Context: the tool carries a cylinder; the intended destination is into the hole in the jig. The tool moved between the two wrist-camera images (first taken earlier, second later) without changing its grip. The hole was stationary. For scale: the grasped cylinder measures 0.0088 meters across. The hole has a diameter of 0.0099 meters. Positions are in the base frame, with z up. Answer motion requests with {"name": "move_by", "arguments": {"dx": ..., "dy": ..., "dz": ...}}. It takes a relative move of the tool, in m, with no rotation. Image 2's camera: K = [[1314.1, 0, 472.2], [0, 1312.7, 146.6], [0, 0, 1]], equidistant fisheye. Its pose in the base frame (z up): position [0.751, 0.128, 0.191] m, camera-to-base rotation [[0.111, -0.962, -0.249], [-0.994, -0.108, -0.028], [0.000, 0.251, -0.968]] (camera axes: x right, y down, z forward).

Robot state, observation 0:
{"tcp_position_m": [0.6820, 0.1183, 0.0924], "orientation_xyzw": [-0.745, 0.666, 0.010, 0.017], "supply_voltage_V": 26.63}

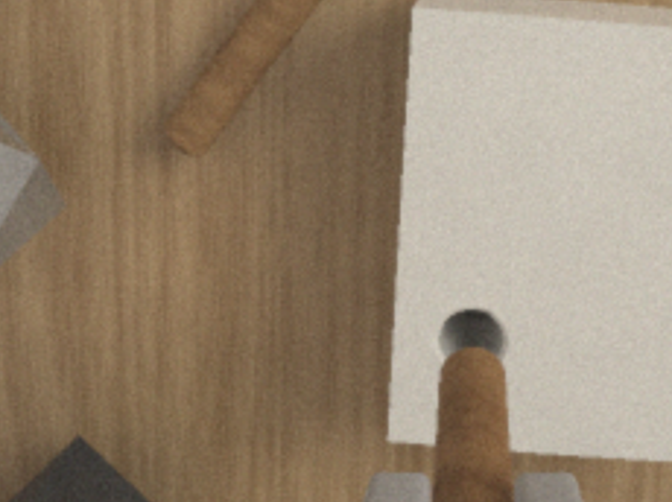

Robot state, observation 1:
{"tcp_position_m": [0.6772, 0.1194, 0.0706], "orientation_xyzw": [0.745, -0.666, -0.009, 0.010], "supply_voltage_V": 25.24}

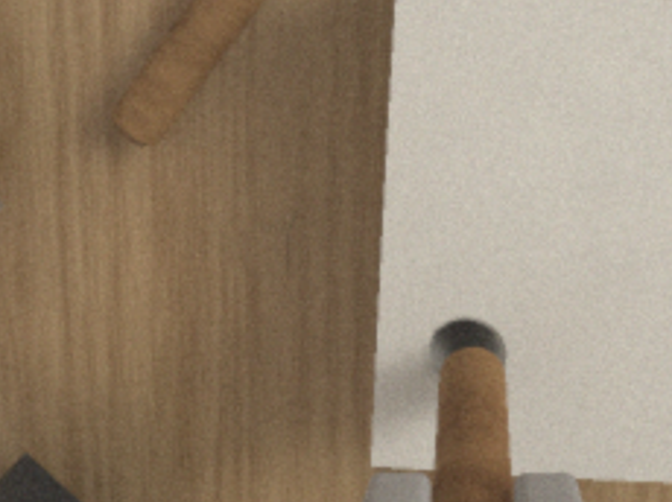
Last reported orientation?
[0.745, -0.666, -0.009, 0.010]

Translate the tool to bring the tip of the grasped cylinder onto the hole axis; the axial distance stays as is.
{"name": "move_by", "arguments": {"dx": 0.0010, "dy": 0.0013, "dz": 0.0000}}
